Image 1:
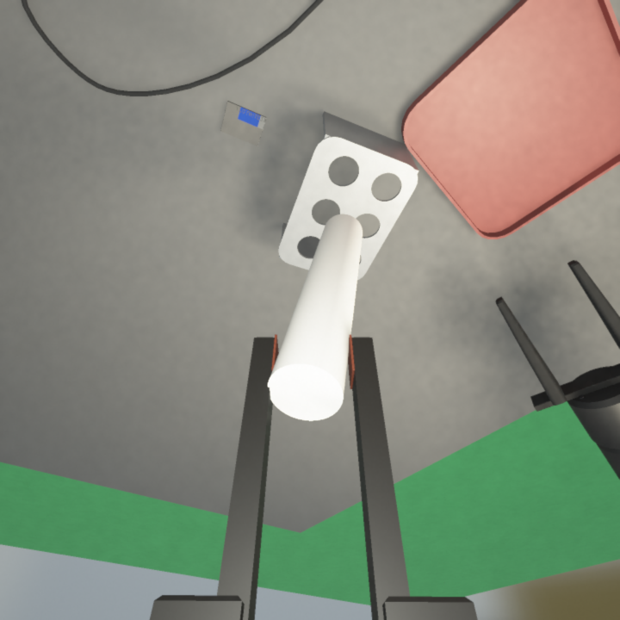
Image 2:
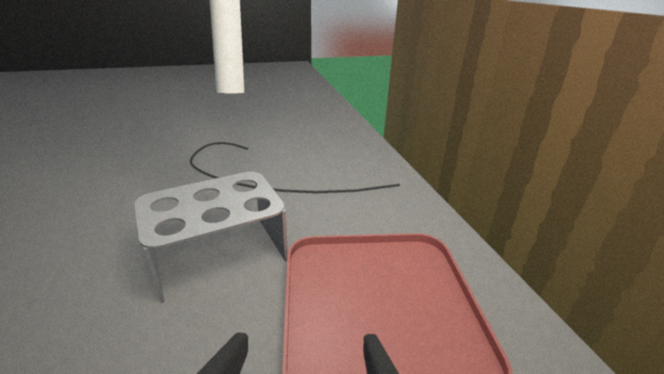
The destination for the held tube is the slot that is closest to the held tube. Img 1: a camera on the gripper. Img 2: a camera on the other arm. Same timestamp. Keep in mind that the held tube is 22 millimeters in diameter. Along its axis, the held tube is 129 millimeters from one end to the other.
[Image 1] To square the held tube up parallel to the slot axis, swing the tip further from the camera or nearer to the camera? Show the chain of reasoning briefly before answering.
Tip at [343, 232]
50 mm back along its center line: [333, 271]
If it were straight, that would be at [349, 287]
The difference has a component of 16.5 px nearer to the camera
At about 1.7 px/mm, that's 16.5 / 1.7 = 9.7 mm
Its tail end leans asin(9.7 / 50) = 11° that way, so its tip points further from the camera
Answer: nearer
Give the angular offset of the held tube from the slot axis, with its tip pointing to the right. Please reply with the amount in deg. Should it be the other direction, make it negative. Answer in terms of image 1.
7
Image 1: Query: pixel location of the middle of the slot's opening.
[343, 171]
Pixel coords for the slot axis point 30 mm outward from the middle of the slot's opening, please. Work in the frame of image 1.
[346, 189]
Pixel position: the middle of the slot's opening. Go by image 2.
[245, 185]
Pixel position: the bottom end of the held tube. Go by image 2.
[230, 93]
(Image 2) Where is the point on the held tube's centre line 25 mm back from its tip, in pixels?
[228, 61]
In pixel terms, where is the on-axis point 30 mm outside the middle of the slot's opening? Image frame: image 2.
[241, 156]
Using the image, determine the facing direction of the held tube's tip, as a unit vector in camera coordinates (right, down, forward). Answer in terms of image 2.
[-0.02, 0.95, 0.30]
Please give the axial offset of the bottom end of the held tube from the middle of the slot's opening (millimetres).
85.0
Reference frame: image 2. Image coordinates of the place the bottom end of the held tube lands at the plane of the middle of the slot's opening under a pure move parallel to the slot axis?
[241, 183]
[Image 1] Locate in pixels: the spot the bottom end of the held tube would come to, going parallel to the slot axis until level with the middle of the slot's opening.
[336, 171]
